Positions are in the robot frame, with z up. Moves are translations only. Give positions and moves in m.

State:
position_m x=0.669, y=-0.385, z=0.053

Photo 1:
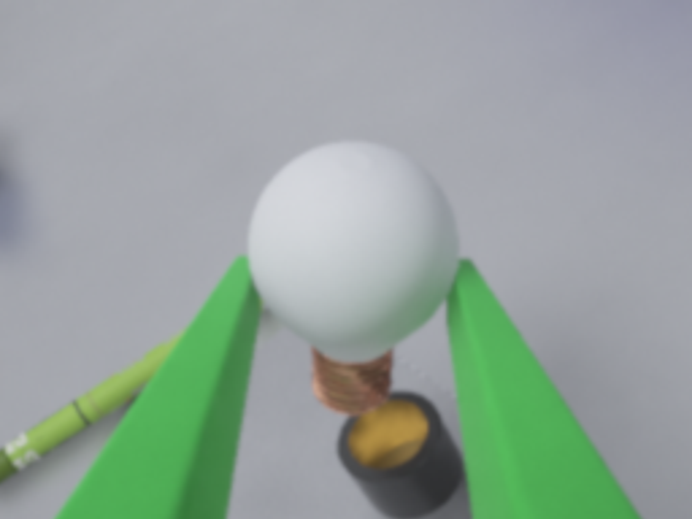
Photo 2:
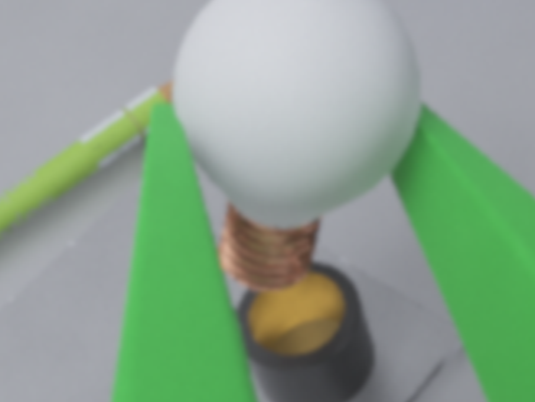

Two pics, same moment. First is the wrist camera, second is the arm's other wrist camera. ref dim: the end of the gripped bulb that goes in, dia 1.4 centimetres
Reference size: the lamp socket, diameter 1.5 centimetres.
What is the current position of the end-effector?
x=0.669, y=-0.385, z=0.053
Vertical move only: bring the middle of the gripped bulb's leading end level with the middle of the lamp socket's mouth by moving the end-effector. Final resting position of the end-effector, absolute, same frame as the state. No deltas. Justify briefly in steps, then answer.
Now at x=0.669, y=-0.385, z=0.053
Move by x=0.000, y=0.000, z=-0.014
x: 0.669 + 0.000 = 0.669
y: -0.385 + 0.000 = -0.385
z: 0.053 - 0.014 = 0.039
So: x=0.669, y=-0.385, z=0.039
